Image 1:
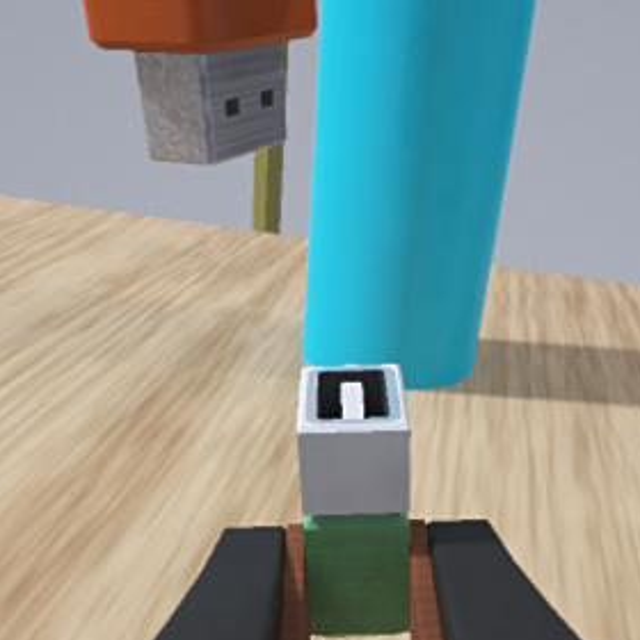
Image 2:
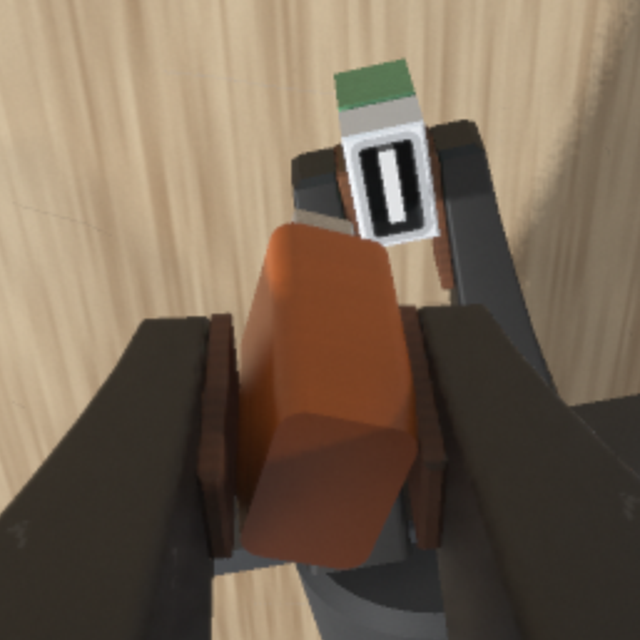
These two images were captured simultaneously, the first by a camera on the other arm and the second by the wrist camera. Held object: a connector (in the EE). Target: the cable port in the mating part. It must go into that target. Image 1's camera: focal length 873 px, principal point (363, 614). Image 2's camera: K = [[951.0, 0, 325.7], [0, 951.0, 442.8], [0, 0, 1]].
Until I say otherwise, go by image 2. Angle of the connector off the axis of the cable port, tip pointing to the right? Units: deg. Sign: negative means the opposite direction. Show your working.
Tip at (309, 263)
30 mm back along its center line: (322, 452)
If it were straight, that would be at (317, 445)
The difference has a component of 3.9 px to the right
At about 12.17 px/mm, that's 3.9 / 12.17 = 0.3 mm
Its tail end leans asin(0.3 / 30) = 1° that way, so its tip points to the left
Final answer: -1
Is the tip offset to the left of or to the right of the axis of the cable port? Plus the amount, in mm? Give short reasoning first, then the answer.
Tip at (309, 263), cable port at (392, 190)
Gap along the axis ≈ 20.1 mm
Pushed straight in, it lands at (305, 181)
Its miss has a component of 85.2 px to the left
Scale that way ≈ 8.17 px/mm
Offset = 85.2 / 8.17 = 10.4 mm
Final answer: left, 10.4 mm
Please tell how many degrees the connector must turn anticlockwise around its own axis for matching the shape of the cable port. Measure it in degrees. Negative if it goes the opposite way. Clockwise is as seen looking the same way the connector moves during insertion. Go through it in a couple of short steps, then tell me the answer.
Across its tip, its midline runs from (280, 256) to (338, 270)
Matched to the cable port, that would run from (280, 269) to (339, 257)
So it's rolled about 28° clockwise
Final answer: 28
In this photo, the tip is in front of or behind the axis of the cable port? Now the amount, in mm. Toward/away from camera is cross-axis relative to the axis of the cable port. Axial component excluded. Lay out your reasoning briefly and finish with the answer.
Image 2: tip at (309, 263), cable port at (392, 190)
Image 1: tip at (221, 150), cable port at (352, 393)
Let g be the gap along the axis, d the offset away from image 2's camera, and s the offset to the right in image 2
s ≈ -10.4 mm
In image 2 it looks 5.4 mm out along the axis: 0.43 g + 0.9 d + 0.09 s = 5.4
In image 1 it looks 19.9 mm out along the axis: 0.93 g - 0.37 d - 0.02 s = 19.9
Solving: g = 20.1 mm, d = -2.6 mm
Final answer: in front, 2.6 mm
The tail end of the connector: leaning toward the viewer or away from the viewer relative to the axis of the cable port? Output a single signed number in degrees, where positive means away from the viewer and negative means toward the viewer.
1
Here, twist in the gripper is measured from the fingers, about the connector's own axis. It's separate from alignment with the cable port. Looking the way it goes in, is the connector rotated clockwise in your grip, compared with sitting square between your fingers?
Yes
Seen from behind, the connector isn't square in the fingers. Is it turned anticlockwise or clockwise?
clockwise
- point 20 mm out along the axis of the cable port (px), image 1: (344, 155)
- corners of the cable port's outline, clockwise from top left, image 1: (317, 371), (384, 369), (390, 418), (315, 420)
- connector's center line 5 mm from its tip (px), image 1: (214, 80)
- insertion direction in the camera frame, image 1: [0.02, 0.81, 0.59]
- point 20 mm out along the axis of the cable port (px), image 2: (409, 271)
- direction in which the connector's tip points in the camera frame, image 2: [-0.05, -0.66, 0.75]
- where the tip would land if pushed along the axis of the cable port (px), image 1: (245, 383)
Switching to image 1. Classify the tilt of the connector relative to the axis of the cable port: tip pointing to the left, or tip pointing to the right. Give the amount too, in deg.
0°
